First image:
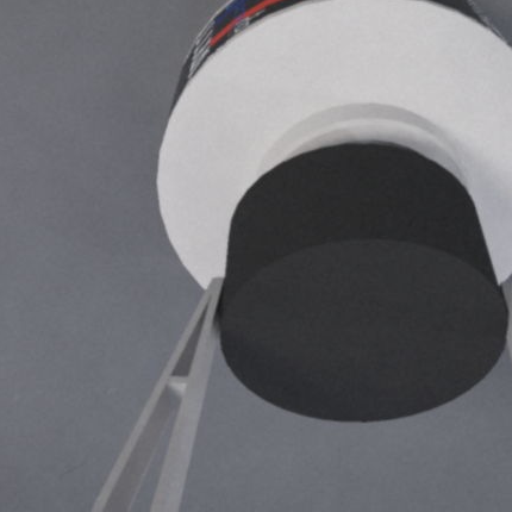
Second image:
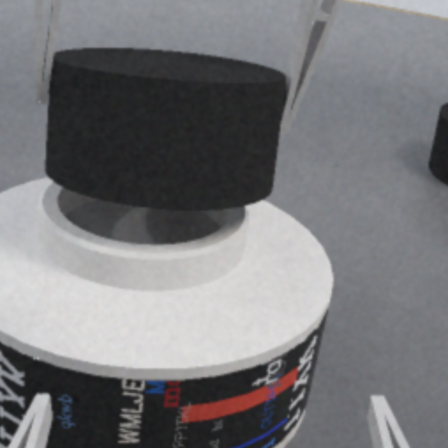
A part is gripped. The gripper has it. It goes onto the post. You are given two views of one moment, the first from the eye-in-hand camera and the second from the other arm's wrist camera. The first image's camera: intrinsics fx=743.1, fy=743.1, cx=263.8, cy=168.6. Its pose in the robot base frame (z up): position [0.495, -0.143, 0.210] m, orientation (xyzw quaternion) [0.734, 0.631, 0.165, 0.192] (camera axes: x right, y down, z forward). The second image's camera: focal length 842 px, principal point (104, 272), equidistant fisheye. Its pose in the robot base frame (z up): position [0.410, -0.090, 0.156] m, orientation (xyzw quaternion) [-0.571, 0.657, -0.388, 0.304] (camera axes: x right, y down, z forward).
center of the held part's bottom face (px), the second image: (158, 176)
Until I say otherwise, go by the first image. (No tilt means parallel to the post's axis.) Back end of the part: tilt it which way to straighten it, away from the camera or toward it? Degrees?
Toward the camera, 9.0°
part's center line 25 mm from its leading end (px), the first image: (361, 330)
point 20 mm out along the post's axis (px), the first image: (374, 274)
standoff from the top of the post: 7.0 mm
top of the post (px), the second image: (144, 202)
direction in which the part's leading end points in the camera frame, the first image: [0.03, -0.63, 0.78]
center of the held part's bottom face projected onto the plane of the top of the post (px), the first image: (349, 224)
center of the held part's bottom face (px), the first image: (352, 241)
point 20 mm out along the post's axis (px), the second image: (149, 126)
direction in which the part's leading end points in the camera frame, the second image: [-0.07, 0.93, 0.36]
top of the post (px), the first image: (363, 222)
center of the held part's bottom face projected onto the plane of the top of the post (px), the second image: (156, 201)
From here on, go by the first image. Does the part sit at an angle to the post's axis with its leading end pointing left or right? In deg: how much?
right, 3.5 degrees
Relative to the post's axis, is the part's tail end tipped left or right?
left
